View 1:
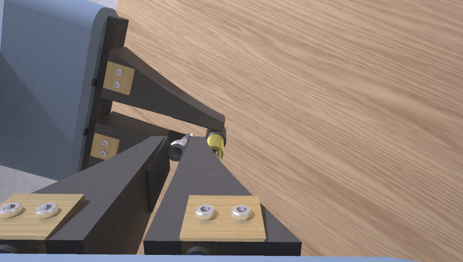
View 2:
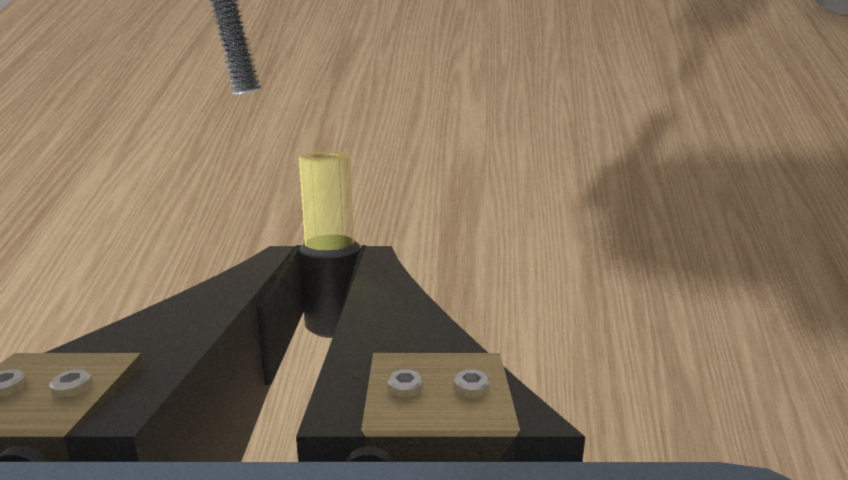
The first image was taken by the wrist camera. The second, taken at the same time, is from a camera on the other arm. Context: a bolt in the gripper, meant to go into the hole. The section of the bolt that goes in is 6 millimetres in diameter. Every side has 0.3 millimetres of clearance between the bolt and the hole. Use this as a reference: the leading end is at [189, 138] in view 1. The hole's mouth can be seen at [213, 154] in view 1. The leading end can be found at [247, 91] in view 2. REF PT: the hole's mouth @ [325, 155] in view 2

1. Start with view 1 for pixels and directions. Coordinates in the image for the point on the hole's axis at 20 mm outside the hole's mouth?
[212, 168]
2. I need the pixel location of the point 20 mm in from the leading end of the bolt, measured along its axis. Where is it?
[182, 145]
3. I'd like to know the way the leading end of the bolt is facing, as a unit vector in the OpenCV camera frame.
[0.04, -0.16, 0.99]
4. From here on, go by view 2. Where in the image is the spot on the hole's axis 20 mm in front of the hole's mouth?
[320, 64]
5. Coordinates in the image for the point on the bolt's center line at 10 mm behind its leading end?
[233, 37]
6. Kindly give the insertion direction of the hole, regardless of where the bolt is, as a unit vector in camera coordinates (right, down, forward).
[0.00, 0.95, 0.32]
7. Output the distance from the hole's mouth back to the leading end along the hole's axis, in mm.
15.2
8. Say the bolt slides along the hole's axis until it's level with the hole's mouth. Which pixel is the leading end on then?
[254, 169]
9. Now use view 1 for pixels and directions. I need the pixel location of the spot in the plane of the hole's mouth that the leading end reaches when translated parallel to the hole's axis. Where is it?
[192, 129]
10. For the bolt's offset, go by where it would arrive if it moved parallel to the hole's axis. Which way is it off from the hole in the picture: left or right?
Left
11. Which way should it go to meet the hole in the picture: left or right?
Right
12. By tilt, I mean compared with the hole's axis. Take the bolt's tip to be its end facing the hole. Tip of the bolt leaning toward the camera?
No
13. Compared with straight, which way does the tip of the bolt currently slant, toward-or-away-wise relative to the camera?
Away from the camera
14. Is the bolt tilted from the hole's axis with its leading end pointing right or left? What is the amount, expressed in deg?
4° right
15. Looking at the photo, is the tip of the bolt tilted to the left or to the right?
To the right.
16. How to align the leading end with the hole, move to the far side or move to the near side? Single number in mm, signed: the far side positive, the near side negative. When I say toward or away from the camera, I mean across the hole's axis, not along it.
12.7
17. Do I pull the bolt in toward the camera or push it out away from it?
Push it out away from the camera, 12.7 mm.
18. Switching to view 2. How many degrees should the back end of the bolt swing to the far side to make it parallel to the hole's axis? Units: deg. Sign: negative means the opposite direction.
3
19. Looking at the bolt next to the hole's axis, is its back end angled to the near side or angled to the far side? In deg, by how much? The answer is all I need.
3° to the near side
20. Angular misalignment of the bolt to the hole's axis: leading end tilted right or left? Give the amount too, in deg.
9° right
